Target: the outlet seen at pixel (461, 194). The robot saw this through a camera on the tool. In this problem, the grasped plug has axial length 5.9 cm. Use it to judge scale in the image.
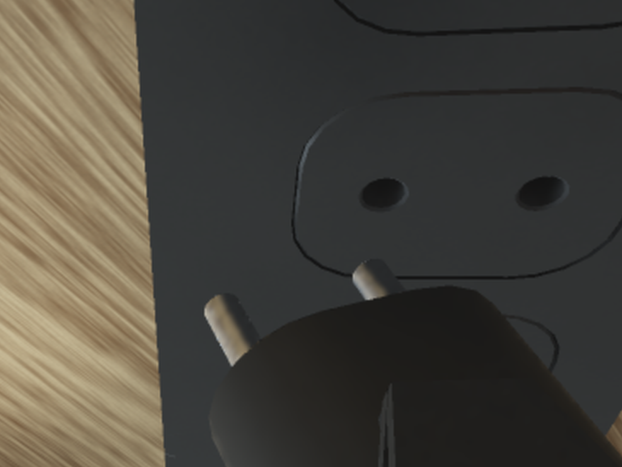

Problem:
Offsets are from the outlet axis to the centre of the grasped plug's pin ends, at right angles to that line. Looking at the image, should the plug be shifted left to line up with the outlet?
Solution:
No

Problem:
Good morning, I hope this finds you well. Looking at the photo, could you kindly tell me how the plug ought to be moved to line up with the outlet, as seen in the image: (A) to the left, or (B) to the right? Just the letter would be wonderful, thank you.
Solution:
B

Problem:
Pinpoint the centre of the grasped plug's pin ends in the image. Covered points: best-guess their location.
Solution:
(294, 287)

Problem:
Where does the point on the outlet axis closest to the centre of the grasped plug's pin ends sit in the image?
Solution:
(477, 291)

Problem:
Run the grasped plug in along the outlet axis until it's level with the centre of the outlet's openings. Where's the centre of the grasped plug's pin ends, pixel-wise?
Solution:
(291, 193)

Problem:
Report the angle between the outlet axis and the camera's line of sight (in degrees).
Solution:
46.4

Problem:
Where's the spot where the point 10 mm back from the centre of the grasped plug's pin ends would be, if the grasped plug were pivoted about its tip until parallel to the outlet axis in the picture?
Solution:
(296, 353)

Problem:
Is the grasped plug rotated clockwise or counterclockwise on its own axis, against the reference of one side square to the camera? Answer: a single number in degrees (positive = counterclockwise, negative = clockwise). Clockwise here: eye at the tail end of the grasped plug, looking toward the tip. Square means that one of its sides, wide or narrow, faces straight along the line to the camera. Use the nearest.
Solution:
-28.2

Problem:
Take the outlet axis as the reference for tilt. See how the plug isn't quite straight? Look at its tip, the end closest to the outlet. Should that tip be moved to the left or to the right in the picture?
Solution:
Right

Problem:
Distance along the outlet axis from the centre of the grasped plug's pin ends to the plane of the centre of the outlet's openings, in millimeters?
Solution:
16 mm

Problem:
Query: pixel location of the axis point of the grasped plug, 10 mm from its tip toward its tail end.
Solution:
(330, 342)

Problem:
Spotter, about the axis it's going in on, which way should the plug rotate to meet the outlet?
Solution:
Counterclockwise

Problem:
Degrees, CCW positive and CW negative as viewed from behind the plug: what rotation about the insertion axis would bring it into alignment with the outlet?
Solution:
3.5°

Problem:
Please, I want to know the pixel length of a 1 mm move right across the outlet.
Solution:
8.6

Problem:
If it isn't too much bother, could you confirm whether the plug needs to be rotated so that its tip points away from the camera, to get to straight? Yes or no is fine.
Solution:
No

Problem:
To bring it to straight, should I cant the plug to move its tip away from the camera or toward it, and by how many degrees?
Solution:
Tip toward the camera, 2.6°
